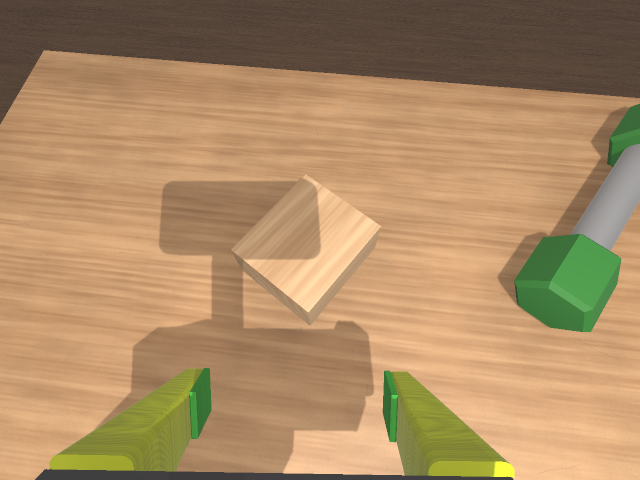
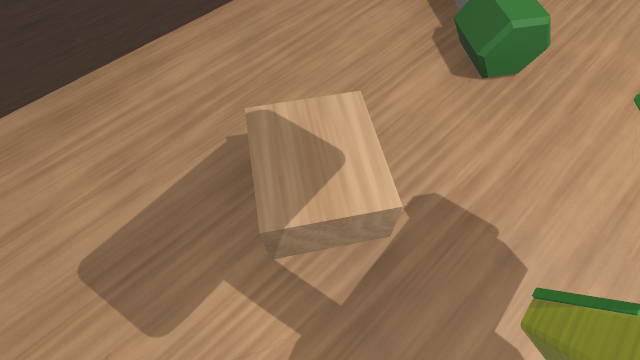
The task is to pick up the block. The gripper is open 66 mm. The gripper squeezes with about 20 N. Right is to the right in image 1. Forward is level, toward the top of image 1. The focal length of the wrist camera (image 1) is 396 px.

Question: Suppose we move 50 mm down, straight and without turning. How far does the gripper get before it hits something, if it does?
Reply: All the way

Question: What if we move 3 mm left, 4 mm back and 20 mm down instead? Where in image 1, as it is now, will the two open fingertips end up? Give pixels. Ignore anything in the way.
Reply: (214, 403) and (369, 405)

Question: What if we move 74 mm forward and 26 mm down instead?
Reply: (240, 242) and (366, 243)
